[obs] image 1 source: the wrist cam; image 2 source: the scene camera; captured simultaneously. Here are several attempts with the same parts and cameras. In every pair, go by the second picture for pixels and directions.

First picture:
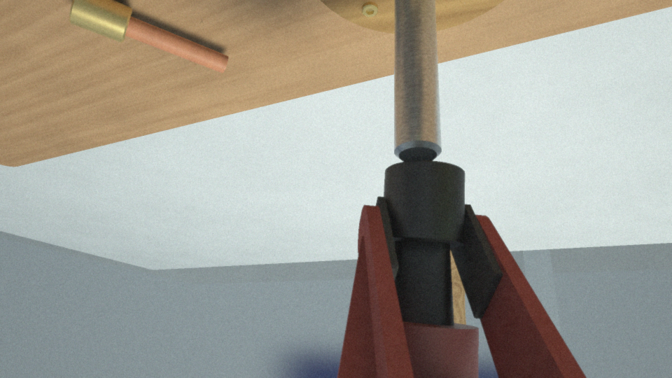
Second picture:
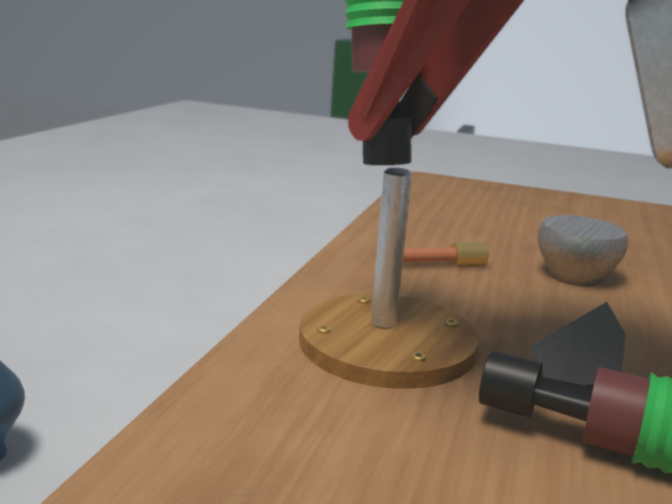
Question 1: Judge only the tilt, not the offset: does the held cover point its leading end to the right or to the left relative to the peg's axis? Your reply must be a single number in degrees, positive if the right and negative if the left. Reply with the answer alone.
6
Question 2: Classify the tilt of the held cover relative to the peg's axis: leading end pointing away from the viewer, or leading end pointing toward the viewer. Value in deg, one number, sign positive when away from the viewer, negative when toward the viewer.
-7
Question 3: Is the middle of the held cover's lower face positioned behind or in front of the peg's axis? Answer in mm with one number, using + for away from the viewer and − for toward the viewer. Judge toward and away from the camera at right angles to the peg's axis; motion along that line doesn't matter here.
0.6
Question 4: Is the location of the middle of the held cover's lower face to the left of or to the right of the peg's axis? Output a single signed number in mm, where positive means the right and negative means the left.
-3.8
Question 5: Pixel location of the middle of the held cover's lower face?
(387, 163)

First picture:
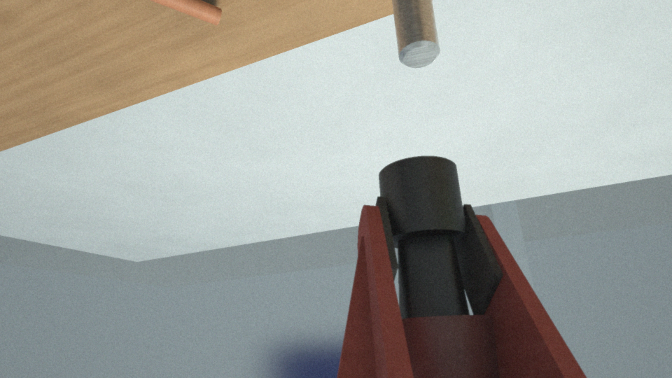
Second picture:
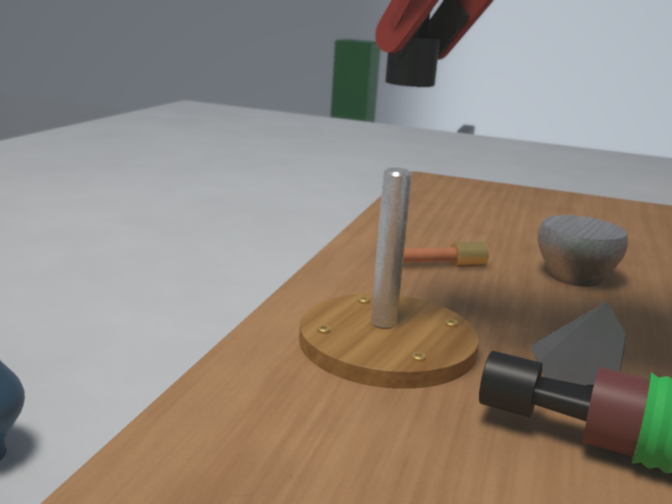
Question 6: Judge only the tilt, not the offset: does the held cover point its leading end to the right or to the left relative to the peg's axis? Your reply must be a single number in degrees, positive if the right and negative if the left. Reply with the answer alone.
0
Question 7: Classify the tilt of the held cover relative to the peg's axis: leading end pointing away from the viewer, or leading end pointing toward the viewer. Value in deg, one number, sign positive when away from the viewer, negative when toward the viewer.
0
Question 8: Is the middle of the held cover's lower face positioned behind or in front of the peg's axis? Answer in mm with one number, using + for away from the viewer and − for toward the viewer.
3.6
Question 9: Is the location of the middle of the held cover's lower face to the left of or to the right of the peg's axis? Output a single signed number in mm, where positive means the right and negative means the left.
1.1
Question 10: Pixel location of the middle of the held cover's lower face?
(409, 84)

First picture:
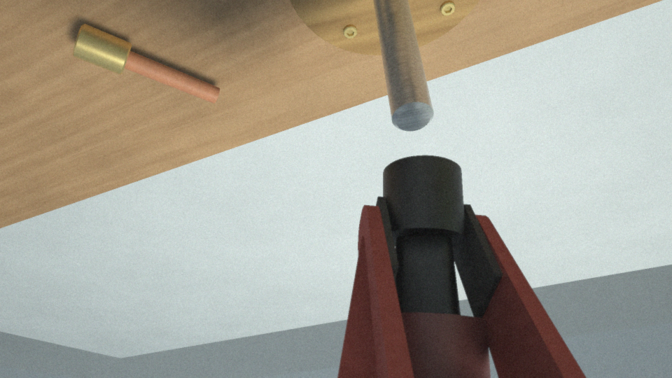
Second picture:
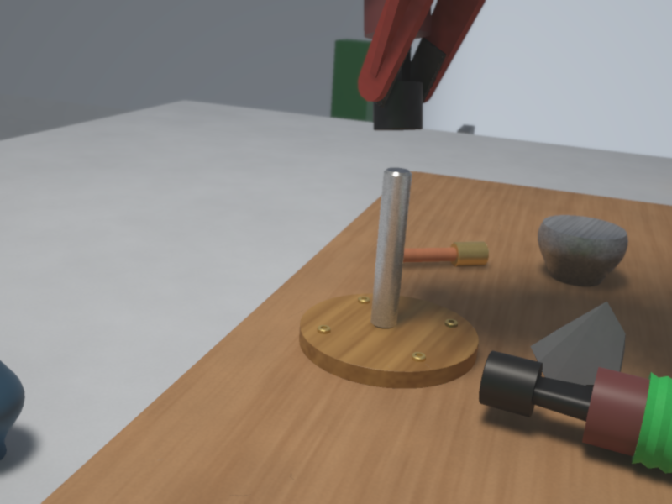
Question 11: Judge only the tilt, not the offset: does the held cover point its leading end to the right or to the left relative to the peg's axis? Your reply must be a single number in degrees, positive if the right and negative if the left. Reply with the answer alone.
6
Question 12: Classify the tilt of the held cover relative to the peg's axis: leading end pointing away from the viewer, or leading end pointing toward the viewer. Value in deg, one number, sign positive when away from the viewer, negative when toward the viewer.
-11
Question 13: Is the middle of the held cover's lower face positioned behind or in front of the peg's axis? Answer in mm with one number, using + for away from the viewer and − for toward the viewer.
0.8
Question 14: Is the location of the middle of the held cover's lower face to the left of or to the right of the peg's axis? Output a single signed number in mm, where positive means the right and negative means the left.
-1.3
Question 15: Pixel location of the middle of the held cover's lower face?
(397, 129)
